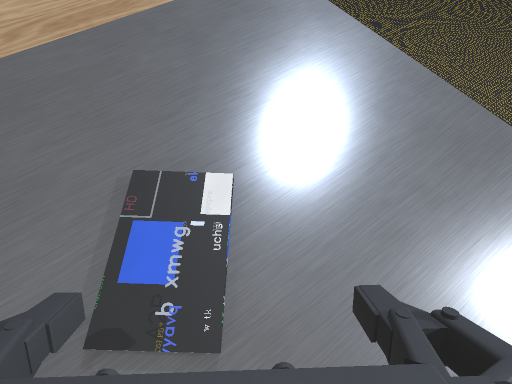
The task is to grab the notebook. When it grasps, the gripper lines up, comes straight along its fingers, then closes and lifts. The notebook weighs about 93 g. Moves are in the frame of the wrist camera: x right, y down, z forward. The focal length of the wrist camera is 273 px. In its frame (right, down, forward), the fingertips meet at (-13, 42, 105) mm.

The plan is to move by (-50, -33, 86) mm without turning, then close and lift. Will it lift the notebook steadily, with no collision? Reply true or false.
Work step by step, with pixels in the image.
Open fingertips: (90, 206) and (239, 204)
Their height above the table: 29 mm
Way in: clear.
Between the pads: nothing. They close 19 mm short of it.
Answer: false
